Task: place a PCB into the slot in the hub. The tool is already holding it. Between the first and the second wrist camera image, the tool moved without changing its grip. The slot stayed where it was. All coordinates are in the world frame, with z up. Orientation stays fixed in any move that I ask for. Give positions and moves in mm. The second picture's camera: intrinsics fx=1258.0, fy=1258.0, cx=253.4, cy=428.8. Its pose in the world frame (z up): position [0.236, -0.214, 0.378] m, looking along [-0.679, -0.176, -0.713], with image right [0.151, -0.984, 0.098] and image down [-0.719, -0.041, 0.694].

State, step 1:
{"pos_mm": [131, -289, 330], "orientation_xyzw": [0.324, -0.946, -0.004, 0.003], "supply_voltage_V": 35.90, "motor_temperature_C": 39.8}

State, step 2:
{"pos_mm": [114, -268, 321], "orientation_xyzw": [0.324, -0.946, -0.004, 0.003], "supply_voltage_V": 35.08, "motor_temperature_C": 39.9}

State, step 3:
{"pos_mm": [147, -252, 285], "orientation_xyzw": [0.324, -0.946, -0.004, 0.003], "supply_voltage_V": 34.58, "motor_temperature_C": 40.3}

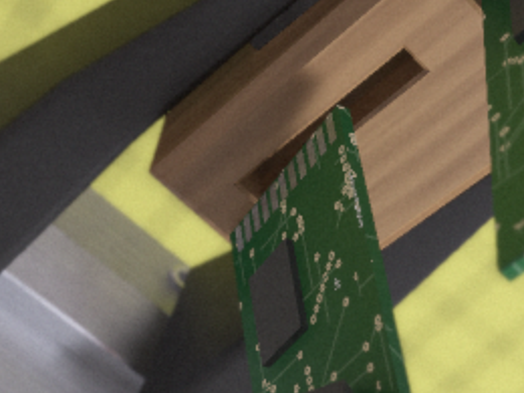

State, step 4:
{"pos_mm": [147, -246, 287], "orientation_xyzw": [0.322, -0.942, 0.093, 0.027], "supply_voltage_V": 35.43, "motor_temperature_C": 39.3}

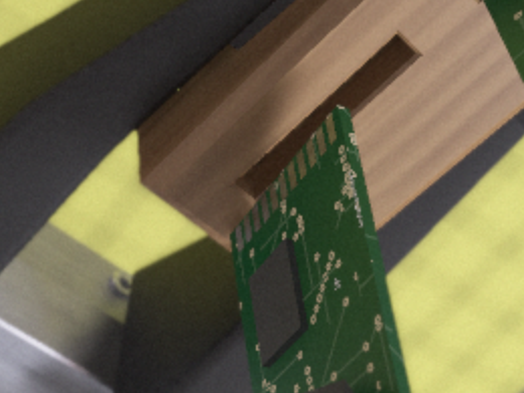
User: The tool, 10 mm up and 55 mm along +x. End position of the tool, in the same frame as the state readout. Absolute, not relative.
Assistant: [202, -246, 297]
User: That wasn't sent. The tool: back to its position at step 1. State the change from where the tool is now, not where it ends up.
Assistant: [-16, -43, 43]
